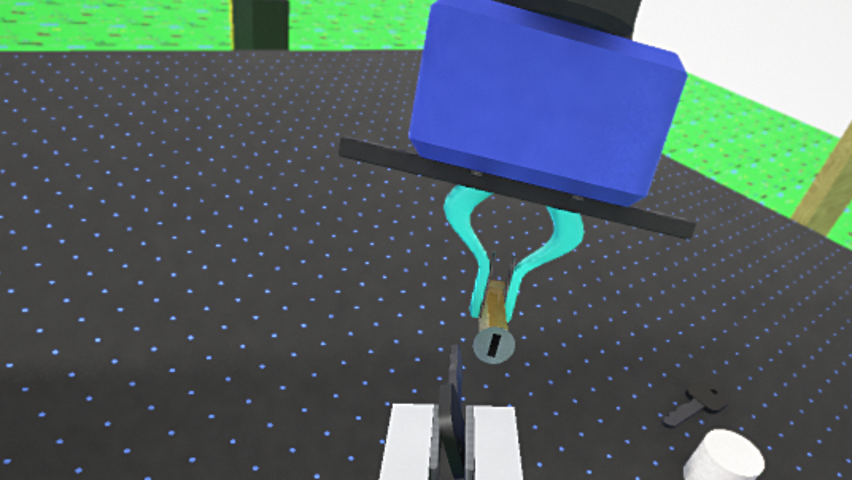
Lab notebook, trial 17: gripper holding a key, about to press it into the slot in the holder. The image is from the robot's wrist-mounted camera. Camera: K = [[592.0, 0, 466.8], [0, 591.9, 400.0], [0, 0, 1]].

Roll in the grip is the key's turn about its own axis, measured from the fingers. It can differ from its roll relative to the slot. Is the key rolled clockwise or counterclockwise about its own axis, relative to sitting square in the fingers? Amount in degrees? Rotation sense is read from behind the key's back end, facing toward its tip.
counterclockwise, 14°
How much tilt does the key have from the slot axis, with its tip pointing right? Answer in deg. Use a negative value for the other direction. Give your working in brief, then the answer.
Tip at (456, 348)
50 mm back along its center line: (453, 445)
If it were straight, that would be at (453, 445)
The difference has a component of 0.0 px left
At about 4.01 px/mm, that's 0.0 / 4.01 = 0.0 mm
Its back end leans asin(0.0 / 50) = 0° that way
Answer: 0
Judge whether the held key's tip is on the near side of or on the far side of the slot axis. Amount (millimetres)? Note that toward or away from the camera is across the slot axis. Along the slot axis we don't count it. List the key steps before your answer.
Tip at (456, 348), slot at (494, 345)
Gap along the axis ≈ 8.0 mm
Pushed straight in, it lands at (456, 336)
Its miss has a component of 10.1 px to the near side
Scale that way ≈ 2.67 px/mm
Offset = 10.1 / 2.67 = 3.8 mm
Answer: near side, 3.8 mm
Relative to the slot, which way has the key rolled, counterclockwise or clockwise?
counterclockwise
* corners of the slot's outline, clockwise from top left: (493, 333), (501, 335), (494, 357), (486, 355)
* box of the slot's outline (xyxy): [486, 333, 501, 357]
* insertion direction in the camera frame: [0.00, -0.56, 0.83]
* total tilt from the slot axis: 0°
